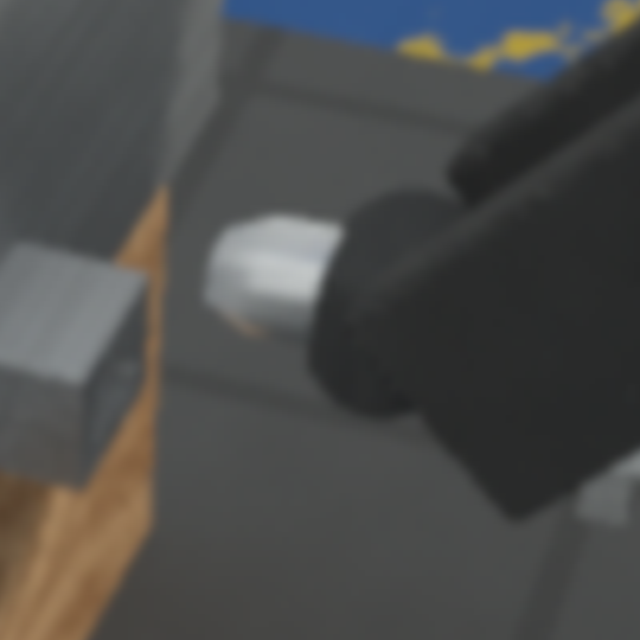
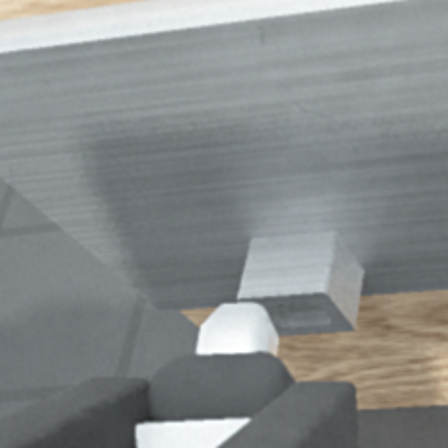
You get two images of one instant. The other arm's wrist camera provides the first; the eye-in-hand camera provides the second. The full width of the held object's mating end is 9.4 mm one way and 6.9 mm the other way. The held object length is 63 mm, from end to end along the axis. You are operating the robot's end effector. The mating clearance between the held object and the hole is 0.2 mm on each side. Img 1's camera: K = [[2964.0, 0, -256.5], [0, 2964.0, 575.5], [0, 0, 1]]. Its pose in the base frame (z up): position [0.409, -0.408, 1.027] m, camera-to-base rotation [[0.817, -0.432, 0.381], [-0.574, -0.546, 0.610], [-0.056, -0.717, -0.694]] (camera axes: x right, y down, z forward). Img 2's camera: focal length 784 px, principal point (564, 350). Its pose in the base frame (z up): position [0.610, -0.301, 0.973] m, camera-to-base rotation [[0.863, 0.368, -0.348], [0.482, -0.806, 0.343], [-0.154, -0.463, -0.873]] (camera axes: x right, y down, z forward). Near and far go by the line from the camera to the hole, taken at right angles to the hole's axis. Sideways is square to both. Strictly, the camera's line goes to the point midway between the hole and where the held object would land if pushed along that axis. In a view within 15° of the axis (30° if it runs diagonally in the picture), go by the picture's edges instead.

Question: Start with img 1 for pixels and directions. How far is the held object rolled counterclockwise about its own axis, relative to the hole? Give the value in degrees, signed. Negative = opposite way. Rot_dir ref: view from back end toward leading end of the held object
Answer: -10

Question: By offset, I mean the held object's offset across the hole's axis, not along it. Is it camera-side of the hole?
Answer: Yes.

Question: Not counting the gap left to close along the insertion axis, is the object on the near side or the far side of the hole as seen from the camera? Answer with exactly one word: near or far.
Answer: near
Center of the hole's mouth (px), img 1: (116, 384)
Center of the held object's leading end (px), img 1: (217, 265)
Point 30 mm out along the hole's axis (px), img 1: (492, 483)
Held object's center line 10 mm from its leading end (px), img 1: (350, 292)
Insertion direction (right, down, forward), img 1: [-0.90, -0.27, 0.35]
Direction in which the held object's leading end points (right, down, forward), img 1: [-0.92, -0.23, 0.31]
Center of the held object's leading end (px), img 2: (243, 311)
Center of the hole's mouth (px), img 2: (297, 315)
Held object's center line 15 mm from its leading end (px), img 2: (228, 412)
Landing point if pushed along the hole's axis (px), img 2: (254, 266)
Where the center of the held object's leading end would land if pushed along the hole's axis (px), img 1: (122, 242)
